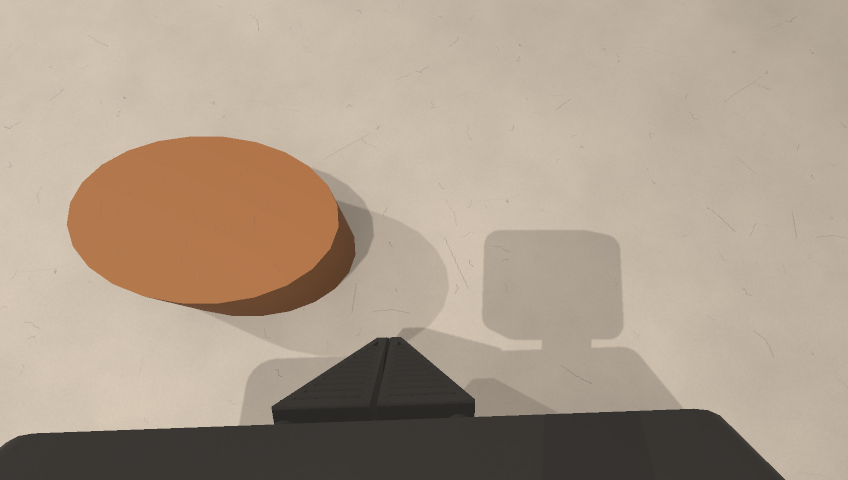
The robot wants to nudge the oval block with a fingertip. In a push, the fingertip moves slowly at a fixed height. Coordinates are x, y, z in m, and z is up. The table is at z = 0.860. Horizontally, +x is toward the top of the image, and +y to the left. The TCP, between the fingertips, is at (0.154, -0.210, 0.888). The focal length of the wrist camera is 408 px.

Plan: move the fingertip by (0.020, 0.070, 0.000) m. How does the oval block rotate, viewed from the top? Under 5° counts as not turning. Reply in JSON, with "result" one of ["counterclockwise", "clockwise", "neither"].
{"result": "clockwise"}
